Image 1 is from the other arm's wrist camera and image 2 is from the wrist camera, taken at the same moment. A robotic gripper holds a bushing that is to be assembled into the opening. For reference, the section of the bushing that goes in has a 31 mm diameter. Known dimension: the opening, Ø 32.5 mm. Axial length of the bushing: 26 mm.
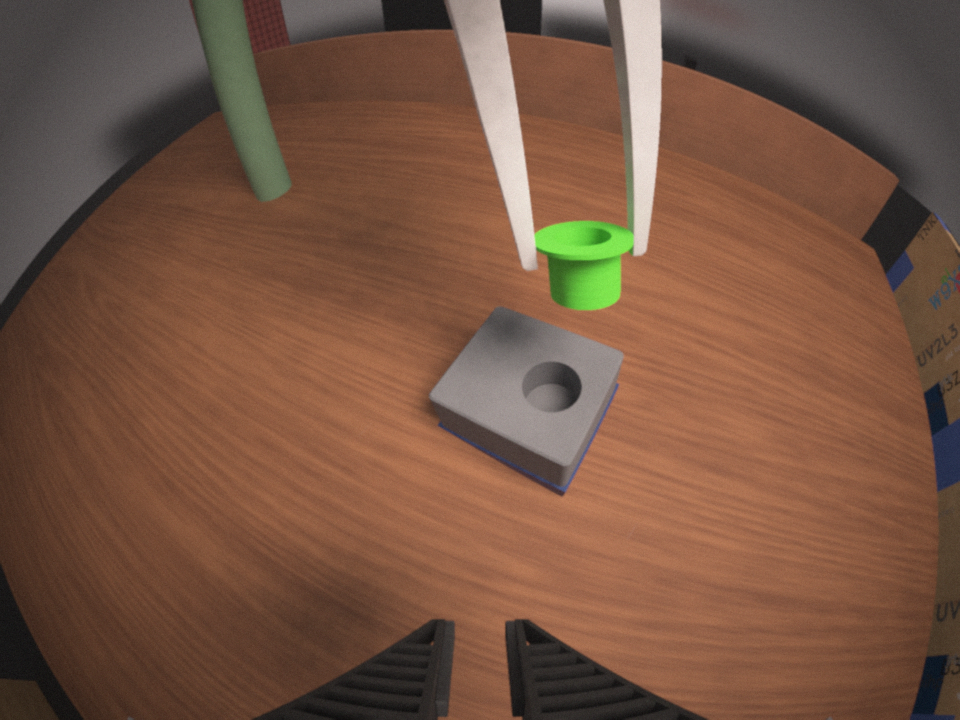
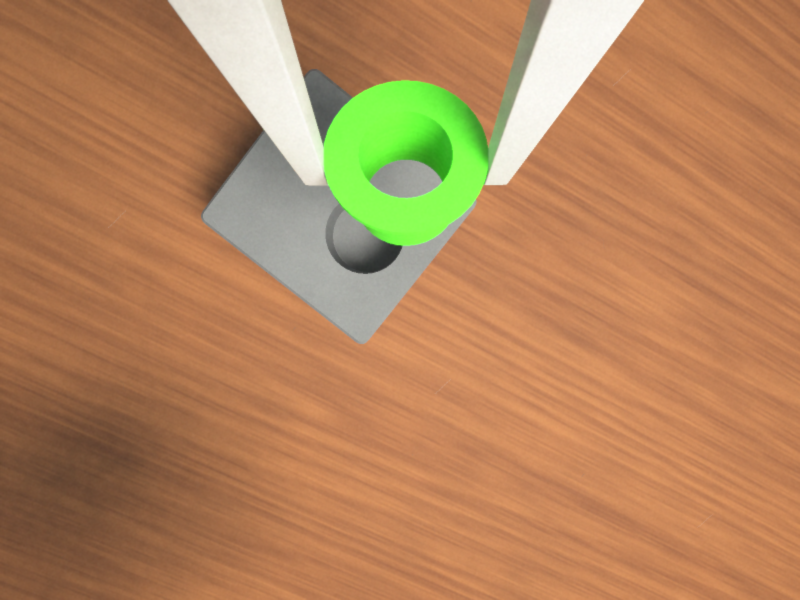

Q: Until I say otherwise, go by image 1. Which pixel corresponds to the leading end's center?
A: [585, 292]
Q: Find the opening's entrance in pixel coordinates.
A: [551, 385]
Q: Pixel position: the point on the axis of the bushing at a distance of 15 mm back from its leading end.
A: [584, 261]
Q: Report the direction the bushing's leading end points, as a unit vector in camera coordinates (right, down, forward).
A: [0.16, 0.79, 0.59]
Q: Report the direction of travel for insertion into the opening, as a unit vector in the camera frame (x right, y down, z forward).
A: [0.14, 0.59, 0.80]
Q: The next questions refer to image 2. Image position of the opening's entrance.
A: [364, 234]
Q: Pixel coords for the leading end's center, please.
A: [405, 196]
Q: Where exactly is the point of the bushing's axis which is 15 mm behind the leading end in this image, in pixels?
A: [405, 174]
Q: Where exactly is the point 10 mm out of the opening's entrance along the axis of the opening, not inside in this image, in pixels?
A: [363, 233]
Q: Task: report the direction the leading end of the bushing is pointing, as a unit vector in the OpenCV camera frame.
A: [0.01, 0.22, 0.98]
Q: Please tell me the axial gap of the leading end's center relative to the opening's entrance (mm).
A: 57.7
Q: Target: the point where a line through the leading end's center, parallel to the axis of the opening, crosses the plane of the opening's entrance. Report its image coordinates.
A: [405, 212]
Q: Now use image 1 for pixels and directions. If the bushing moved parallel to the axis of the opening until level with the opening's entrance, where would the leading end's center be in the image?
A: [577, 367]
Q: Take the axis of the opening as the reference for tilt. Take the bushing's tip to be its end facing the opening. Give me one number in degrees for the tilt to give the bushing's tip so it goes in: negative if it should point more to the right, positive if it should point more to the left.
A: +5°
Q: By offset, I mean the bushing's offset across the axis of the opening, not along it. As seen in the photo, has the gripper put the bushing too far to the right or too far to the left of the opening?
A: It has put it too far to the right.
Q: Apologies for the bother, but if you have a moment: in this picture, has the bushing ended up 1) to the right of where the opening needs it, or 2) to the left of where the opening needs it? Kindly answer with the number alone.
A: 1
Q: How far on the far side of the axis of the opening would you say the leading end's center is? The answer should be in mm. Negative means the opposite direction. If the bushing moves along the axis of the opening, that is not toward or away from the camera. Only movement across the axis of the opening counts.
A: +13.3
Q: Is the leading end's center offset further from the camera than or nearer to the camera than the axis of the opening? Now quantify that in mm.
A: 13.3 mm further
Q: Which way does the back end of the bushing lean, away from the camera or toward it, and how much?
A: Away from the camera, 16 degrees.
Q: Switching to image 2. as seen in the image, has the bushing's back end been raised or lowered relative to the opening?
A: it's been raised.
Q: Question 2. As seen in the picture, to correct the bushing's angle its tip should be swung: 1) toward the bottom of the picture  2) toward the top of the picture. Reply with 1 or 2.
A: 2
